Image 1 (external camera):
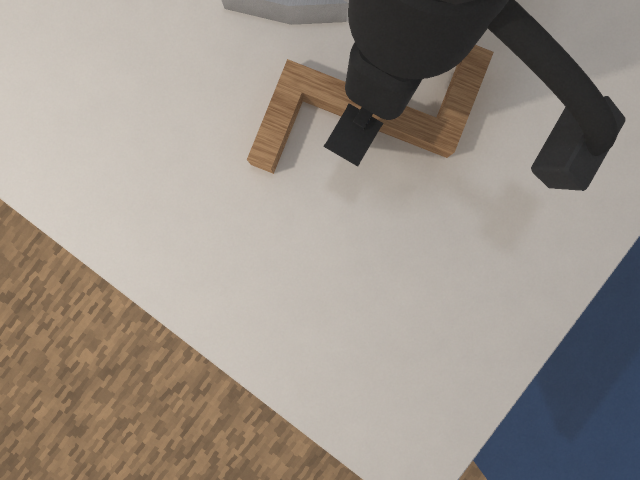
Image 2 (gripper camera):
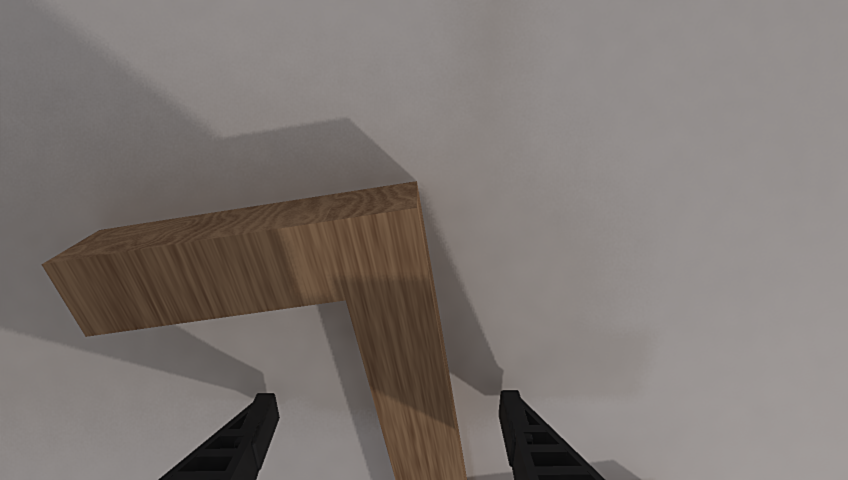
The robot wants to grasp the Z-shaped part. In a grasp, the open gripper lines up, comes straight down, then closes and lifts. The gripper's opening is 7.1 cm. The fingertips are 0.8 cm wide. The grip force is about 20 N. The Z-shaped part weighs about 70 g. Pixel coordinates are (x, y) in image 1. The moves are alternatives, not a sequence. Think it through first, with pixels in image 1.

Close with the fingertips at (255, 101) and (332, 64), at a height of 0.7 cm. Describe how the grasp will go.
Way in: clear.
The fingers overlap it by 1.3 cm from their tips.
They meet a corner or a slope.
That's too steep for friction to hold.
Answer: It slips out as the fingers close.

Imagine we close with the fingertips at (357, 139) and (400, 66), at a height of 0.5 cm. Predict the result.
Way in: clear.
The fingers overlap it by 1.5 cm from their tips.
Width at the pads: 2.2 cm
Once gripped, the pads press on it about 5° from head-on.
Weight: about 70 g
Center of mass: (369, 109), 0.4 cm horizontally from the middle of where it's gripped
The pads can hold that.
Answer: It's held firmly, and lifts cleanly.

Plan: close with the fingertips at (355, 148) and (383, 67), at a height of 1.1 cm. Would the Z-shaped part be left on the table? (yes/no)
Way in: clear.
The fingers overlap it by 0.9 cm from their tips.
Width at the pads: 2.0 cm
Once gripped, the pads press on it head-on.
Weight: about 70 g
Center of mass: (369, 109), 0.1 cm horizontally from the middle of where it's gripped
The pads can hold that.
Answer: no

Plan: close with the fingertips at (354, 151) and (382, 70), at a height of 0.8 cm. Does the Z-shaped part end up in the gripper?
Way in: clear.
The fingers overlap it by 1.2 cm from their tips.
Width at the pads: 2.0 cm
Once gripped, the pads press on it head-on.
Weight: about 70 g
Center of mass: (369, 109), 0.1 cm horizontally from the middle of where it's gripped
The pads can hold that.
Answer: Yes

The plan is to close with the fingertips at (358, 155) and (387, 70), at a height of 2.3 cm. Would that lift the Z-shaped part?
Way in: clear.
Between the pads: nothing. They close 0.4 cm short of it.
Answer: No
